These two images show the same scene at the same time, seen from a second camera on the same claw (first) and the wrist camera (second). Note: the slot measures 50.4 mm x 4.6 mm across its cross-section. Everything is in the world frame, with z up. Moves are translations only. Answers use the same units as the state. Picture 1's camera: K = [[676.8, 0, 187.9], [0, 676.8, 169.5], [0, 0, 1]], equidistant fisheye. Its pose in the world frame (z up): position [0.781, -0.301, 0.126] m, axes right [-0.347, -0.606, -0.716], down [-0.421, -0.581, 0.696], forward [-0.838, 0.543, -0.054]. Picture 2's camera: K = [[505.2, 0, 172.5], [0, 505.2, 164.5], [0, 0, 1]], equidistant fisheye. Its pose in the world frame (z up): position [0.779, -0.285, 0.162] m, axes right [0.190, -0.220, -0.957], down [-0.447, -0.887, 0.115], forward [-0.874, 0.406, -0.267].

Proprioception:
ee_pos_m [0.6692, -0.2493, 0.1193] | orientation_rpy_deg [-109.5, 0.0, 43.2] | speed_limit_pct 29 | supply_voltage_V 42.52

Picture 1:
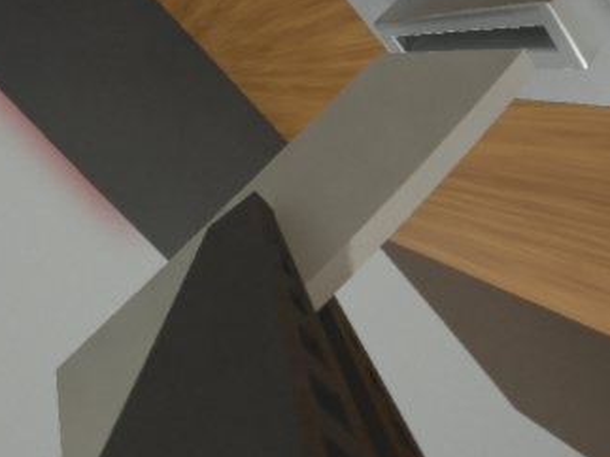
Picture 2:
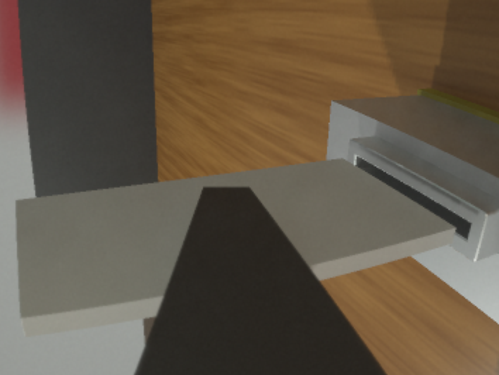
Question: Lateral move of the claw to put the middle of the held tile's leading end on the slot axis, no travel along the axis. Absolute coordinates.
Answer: [0.6692, -0.2493, 0.1193]
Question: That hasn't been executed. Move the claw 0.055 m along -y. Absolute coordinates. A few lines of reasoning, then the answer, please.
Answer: Now at [0.6692, -0.2493, 0.1193]
Move by [0.0000, -0.0550, 0.0000]
x: 0.6692 + 0.0000 = 0.6692
y: -0.2493 - 0.0550 = -0.3043
z: 0.1193 + 0.0000 = 0.1193
=> [0.6692, -0.3043, 0.1193]
